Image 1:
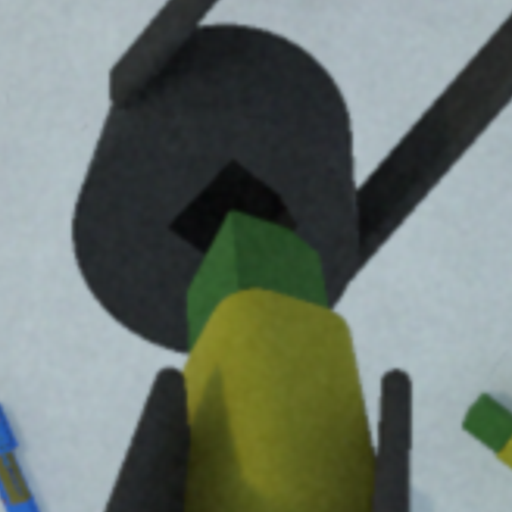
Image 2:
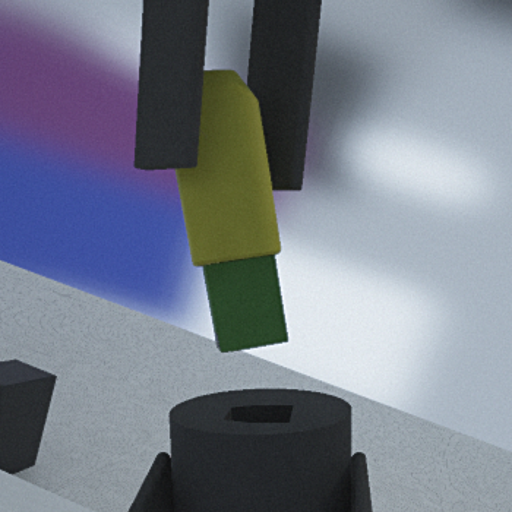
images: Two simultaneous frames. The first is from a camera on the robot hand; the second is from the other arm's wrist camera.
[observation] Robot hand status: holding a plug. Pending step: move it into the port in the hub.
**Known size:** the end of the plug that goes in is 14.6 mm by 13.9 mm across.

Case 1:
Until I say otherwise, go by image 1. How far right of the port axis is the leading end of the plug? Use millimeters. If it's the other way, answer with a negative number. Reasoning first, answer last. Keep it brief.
Leading end at [256, 265], port at [237, 222]
Gap along the axis ≈ 16.2 mm
Pushed straight in, it lands at [260, 208]
Its miss has a component of 21.6 px right
Scale that way ≈ 6.84 px/mm
Offset = 21.6 / 6.84 = 3.2 mm
Final answer: 3.2
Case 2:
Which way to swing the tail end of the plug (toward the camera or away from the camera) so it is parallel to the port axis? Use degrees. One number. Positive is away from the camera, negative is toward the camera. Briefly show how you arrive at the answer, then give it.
If it were straight, the plug would be seen about 32° from end-on
It's seen about 37° from end-on
Its tail end leans 37 - 32 = 5° away from the camera, so its leading end points toward the camera
Final answer: -5
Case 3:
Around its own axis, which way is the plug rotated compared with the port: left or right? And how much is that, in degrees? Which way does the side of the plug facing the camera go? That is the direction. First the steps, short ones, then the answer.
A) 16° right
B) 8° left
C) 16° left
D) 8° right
Across its leading end, its midline runs from [208, 250] to [302, 280]
Matched to the port, that would run from [216, 240] to [294, 289]
So it's rolled about 16° left
Final answer: C
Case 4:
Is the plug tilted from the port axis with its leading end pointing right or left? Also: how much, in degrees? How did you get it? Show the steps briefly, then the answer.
Leading end at [256, 265]
30 mm back along its center line: [273, 422]
If it were straight, that would be at [245, 403]
The difference has a component of 30.3 px right
At about 8.74 px/mm, that's 30.3 / 8.74 = 3.5 mm
Its tail end leans asin(3.5 / 30) = 7° that way, so its leading end points left
Final answer: 7° left
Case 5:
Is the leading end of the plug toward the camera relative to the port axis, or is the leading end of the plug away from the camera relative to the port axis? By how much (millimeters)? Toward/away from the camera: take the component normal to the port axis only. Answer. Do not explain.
2.7 mm toward
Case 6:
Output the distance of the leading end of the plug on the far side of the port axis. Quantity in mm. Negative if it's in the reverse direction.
-2.7
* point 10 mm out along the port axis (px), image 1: [233, 257]
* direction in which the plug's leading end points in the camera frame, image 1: [-0.17, -0.58, 0.80]
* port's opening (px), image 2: [259, 413]
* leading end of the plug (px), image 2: [251, 344]
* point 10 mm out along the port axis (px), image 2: [258, 369]
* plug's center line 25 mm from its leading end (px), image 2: [230, 226]
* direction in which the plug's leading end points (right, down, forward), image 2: [0.15, 0.98, 0.16]
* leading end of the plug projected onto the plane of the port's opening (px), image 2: [252, 418]
